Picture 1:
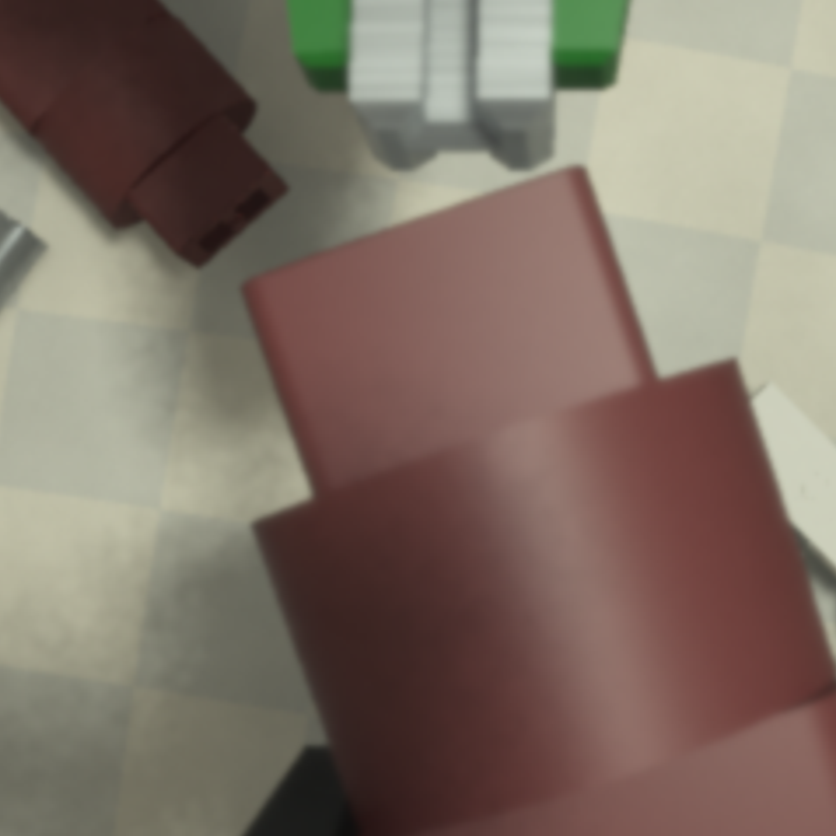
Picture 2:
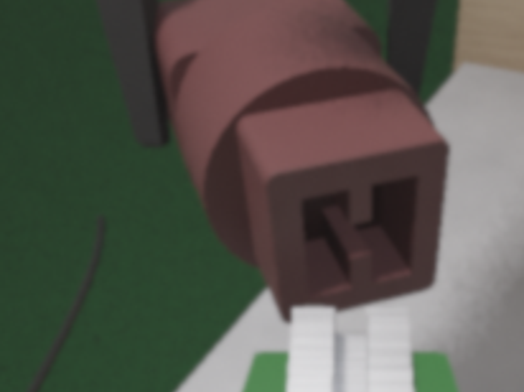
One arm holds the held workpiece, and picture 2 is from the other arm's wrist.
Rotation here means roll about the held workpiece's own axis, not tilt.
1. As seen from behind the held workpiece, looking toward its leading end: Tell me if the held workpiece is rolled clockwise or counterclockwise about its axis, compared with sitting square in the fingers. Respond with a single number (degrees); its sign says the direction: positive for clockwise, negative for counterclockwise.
1.6
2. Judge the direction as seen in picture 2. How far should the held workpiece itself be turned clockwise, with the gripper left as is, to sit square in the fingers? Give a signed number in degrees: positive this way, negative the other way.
1.6
